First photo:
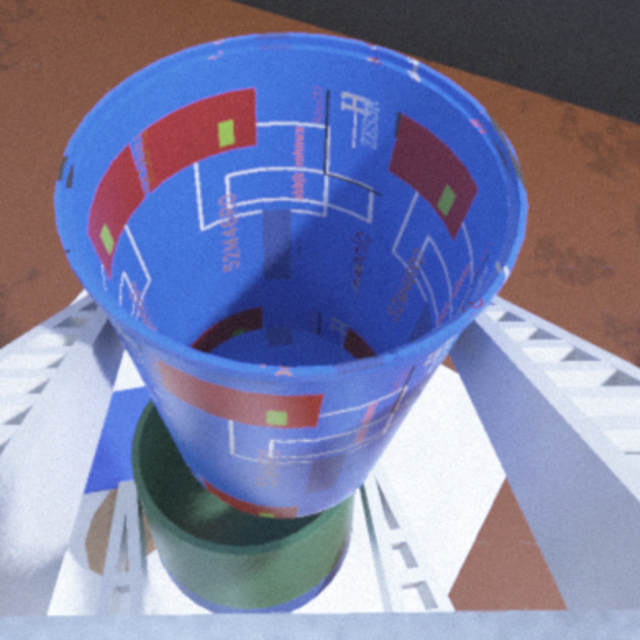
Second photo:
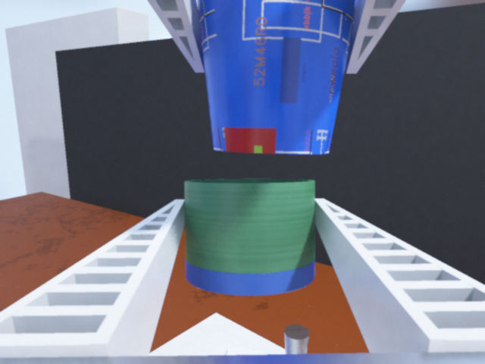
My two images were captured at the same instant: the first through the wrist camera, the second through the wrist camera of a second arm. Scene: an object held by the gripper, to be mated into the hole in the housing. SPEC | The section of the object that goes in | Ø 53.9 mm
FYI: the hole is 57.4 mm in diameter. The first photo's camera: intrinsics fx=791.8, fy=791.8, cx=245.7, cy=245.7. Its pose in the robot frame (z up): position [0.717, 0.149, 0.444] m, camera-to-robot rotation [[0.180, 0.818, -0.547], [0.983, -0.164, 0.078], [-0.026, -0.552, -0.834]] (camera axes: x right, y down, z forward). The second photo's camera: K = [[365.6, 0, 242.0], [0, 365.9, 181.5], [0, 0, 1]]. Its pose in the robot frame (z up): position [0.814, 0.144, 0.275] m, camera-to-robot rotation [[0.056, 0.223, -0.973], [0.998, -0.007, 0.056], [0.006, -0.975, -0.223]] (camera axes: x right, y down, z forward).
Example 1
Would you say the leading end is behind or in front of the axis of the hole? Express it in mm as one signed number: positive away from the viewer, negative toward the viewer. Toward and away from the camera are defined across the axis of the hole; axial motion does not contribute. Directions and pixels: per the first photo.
-1.0

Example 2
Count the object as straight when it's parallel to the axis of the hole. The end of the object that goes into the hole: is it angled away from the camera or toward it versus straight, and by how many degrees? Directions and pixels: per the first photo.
Away from the camera, 5°

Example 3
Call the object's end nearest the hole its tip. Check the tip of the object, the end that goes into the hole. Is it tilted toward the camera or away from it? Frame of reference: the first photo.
Away from it

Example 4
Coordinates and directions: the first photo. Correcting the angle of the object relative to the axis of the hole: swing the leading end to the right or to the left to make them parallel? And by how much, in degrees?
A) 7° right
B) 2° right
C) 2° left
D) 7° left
B

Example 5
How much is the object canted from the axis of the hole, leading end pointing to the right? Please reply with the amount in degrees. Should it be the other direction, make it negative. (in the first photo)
-2
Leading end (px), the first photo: (280, 414)
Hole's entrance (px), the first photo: (244, 442)
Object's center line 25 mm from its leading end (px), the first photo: (281, 363)
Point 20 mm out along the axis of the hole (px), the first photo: (239, 401)
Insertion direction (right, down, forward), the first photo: [0.06, 0.69, 0.72]
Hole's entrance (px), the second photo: (249, 180)
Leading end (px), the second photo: (270, 151)
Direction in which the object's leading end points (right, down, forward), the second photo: [-0.03, 0.99, 0.12]
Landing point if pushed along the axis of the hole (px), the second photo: (270, 180)
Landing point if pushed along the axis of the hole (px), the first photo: (281, 442)
